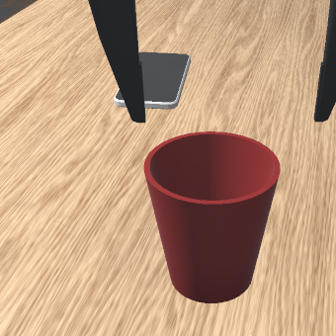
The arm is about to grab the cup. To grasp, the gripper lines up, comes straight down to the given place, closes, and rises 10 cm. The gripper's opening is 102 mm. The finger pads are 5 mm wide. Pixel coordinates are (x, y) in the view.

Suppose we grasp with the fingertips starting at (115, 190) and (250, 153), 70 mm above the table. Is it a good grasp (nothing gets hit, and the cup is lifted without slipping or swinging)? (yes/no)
no
